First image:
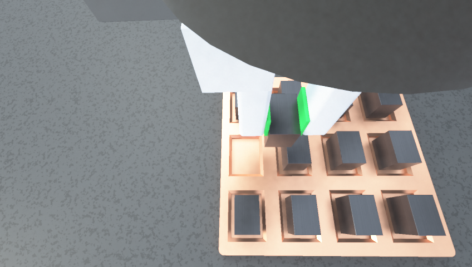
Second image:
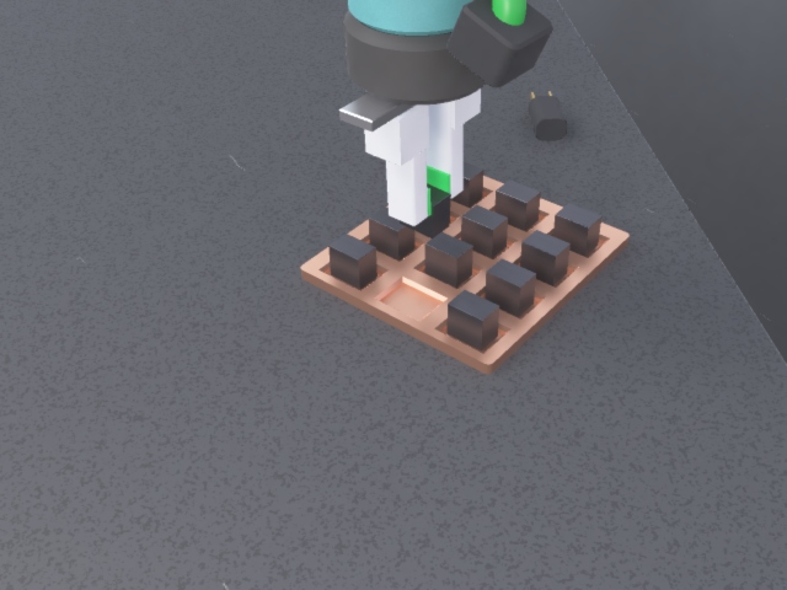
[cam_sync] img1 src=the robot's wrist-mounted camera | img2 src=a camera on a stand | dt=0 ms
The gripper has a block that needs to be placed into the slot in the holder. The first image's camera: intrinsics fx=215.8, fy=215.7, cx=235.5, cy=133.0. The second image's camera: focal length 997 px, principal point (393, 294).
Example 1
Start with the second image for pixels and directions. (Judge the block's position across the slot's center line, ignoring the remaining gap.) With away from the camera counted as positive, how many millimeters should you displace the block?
-16.7 mm

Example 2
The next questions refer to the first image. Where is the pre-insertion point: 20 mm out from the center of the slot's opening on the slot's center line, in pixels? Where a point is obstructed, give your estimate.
(246, 145)

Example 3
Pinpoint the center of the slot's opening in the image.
(245, 154)

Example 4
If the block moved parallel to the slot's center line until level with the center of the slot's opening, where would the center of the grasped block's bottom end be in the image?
(269, 148)

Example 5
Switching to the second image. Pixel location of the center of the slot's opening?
(410, 298)

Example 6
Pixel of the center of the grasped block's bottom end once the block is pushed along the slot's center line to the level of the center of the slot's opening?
(424, 279)

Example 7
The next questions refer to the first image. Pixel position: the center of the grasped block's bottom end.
(276, 128)

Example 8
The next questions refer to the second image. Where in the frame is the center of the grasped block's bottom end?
(424, 225)

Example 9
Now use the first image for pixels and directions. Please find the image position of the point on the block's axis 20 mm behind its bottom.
(282, 114)

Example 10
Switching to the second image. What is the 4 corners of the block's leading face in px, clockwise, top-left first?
(399, 223), (416, 211), (449, 226), (432, 239)

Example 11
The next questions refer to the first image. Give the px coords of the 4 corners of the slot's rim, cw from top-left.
(231, 136), (259, 136), (260, 173), (231, 173)
